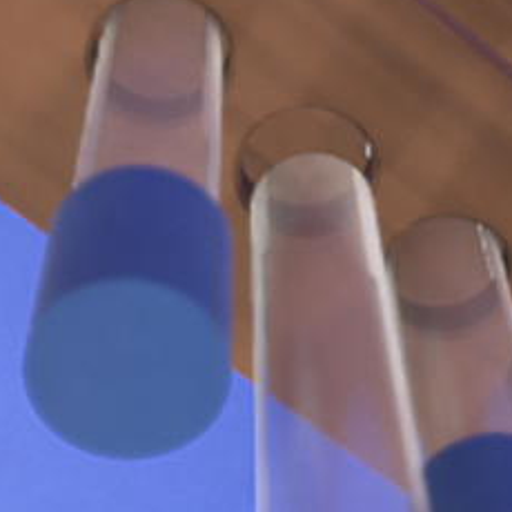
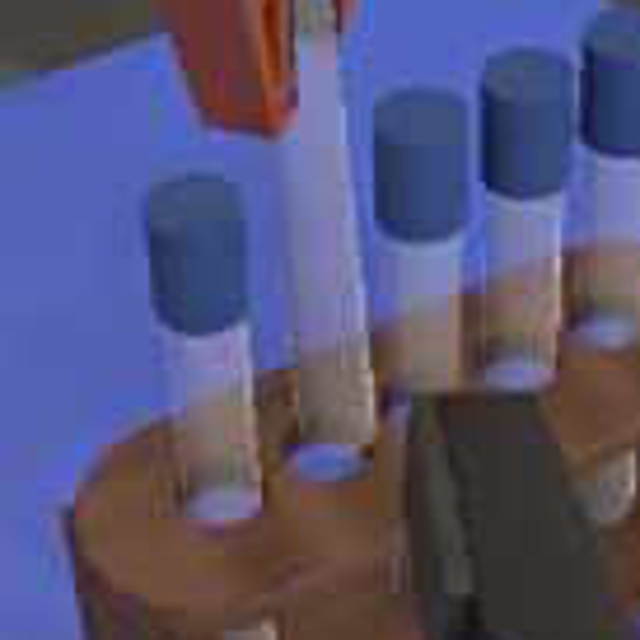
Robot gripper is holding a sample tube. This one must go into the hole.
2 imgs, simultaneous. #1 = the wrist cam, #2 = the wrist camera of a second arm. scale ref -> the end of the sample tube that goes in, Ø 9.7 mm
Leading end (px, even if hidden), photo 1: [311, 205]
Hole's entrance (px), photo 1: [306, 172]
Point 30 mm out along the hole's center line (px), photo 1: [321, 366]
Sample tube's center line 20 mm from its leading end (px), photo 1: [322, 317]
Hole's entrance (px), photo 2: [324, 445]
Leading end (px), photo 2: [338, 434]
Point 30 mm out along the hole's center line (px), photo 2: [315, 268]
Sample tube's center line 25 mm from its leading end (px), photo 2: [320, 284]
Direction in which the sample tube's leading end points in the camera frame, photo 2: [0.11, 0.77, 0.63]
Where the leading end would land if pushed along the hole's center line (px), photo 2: [339, 446]
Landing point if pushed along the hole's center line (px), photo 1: [310, 192]

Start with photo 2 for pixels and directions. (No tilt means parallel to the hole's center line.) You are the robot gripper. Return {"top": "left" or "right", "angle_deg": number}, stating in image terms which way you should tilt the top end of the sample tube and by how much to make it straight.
{"top": "right", "angle_deg": 3}

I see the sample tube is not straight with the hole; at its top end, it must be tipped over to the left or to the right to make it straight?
It must be tipped to the right.

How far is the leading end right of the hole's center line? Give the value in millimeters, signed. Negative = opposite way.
1.8

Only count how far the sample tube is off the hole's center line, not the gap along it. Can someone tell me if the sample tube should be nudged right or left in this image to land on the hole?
It should be nudged left.

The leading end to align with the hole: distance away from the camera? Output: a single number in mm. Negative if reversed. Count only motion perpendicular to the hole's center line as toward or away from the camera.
0.3

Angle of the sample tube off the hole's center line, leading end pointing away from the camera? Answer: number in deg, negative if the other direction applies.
-1

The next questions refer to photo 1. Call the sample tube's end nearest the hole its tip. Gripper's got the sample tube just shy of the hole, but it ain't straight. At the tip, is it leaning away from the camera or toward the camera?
Away
